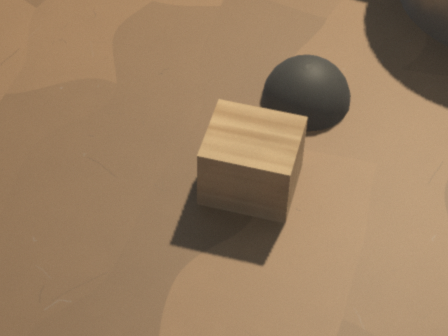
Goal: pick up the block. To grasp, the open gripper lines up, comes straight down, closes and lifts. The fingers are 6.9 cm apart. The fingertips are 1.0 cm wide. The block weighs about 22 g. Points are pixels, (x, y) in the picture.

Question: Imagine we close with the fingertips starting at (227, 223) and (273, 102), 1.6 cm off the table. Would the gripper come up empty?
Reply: No.
